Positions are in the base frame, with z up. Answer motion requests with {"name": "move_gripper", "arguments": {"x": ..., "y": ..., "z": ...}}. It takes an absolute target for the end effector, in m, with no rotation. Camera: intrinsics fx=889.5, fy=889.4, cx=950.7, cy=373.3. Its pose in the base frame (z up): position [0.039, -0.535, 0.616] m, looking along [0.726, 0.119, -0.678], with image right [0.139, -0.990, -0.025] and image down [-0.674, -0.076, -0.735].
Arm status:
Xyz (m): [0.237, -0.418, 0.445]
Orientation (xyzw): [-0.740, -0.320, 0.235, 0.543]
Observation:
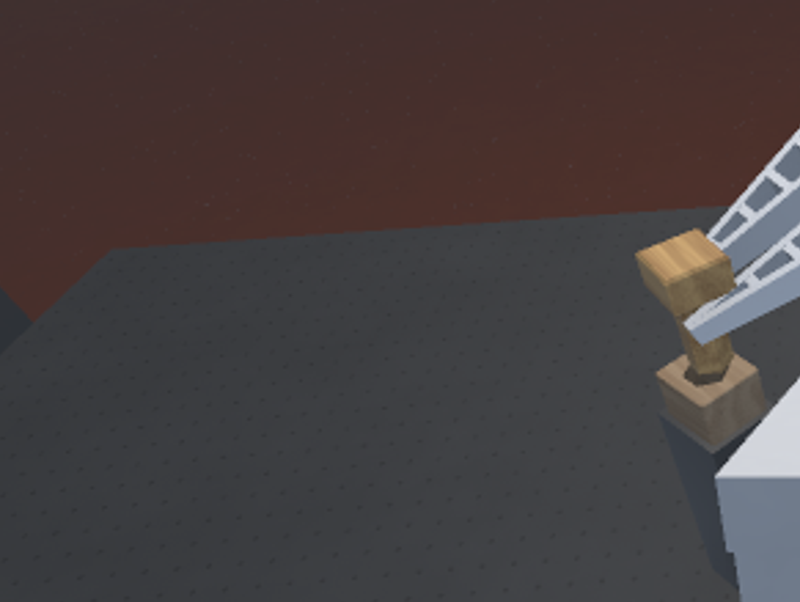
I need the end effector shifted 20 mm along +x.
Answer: {"name": "move_gripper", "arguments": {"x": 0.257, "y": -0.418, "z": 0.445}}

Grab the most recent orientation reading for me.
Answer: [-0.740, -0.320, 0.235, 0.543]
